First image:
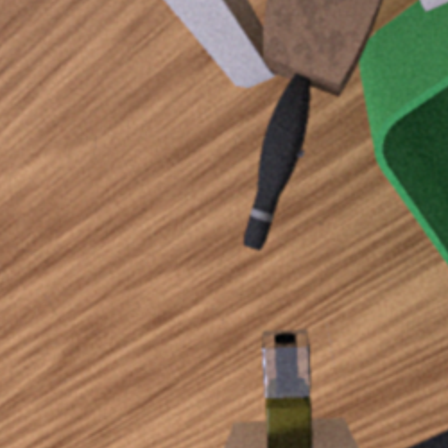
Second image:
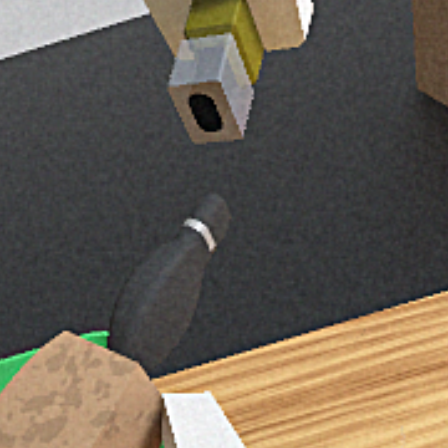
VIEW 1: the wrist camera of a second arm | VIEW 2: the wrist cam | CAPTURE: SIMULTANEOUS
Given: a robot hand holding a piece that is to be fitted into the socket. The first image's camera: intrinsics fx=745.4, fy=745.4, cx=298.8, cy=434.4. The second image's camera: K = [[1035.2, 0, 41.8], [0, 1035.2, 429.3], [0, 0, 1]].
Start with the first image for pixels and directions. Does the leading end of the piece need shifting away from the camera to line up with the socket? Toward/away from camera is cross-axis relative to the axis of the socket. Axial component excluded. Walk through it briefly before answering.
The first image: tip at [252, 247], socket at [285, 338]
The second image: tip at [219, 205], socket at [205, 113]
Let g be the gap along the axis, d the offset away from the first image's camera, and s the offset to the right in the first image
s ≈ -4.4 mm
In the first image it looks 14.1 mm out along the axis: 0.97 g + 0.25 d = 14.1
In the second image it looks 4.7 mm across the axis (right is positive): 0.49 d - 0.87 s = 4.7
Solving: g = 14.1 mm, d = 1.8 mm
Answer: No

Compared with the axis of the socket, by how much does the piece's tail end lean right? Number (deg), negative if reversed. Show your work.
Tip at [252, 247]
30 mm back along its center line: [314, 41]
If it were straight, that would be at [240, 27]
The difference has a component of 73.7 px right
At about 7.1 px/mm, that's 73.7 / 7.1 = 10.4 mm
Its tail end leans asin(10.4 / 30) = 20° that way, so its tip points left
Answer: 20

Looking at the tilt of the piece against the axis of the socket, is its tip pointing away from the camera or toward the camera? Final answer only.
Toward

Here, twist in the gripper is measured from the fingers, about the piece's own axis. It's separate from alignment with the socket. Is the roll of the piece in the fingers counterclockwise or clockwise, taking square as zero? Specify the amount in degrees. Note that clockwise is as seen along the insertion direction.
25° counterclockwise

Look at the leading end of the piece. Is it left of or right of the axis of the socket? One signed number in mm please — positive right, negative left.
-4.4

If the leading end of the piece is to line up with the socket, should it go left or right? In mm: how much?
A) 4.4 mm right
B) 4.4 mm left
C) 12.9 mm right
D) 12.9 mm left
A
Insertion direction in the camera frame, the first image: [0.03, 0.93, 0.38]
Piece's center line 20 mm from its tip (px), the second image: [139, 335]
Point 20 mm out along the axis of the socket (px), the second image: [172, 236]
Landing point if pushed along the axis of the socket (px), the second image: [241, 118]
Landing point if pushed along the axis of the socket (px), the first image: [257, 337]
